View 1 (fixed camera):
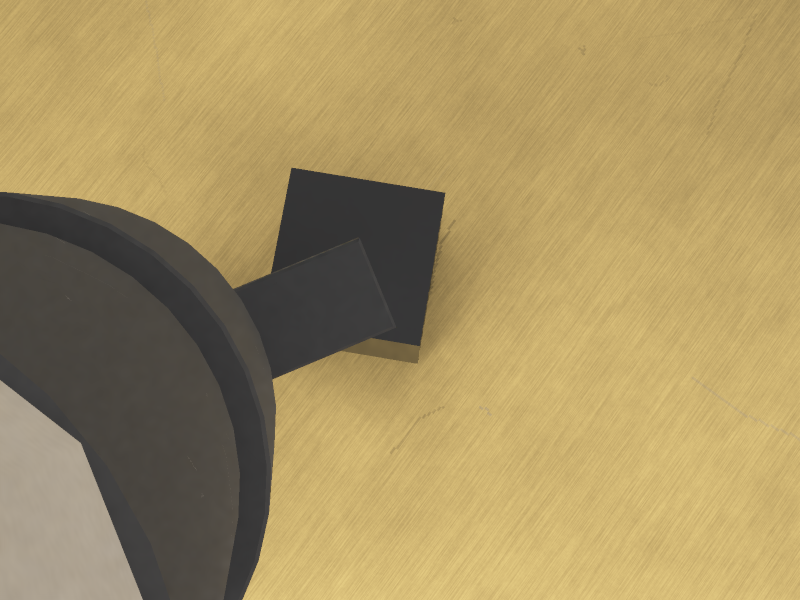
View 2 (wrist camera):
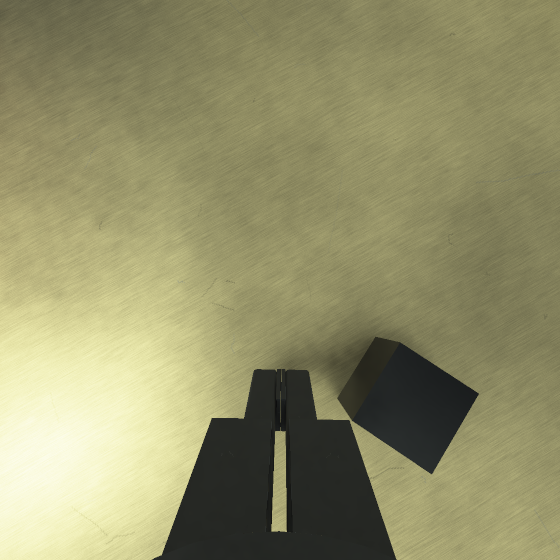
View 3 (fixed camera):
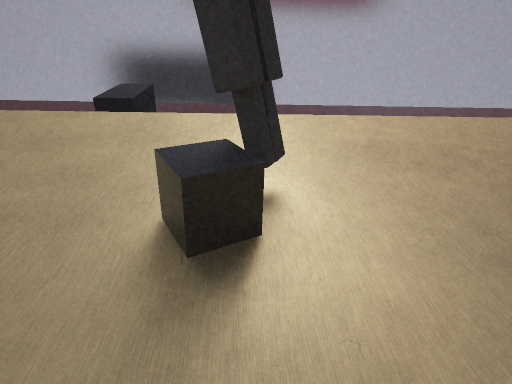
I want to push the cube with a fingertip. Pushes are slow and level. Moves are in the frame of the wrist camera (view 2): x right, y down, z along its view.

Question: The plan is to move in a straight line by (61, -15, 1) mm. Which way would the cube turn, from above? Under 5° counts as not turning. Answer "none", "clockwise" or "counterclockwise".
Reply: clockwise

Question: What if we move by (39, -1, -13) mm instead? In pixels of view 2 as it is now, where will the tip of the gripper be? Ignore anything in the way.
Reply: (360, 389)

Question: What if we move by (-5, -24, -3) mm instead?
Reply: (271, 337)

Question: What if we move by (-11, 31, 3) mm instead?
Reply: (260, 439)

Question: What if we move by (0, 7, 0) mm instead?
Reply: (281, 395)
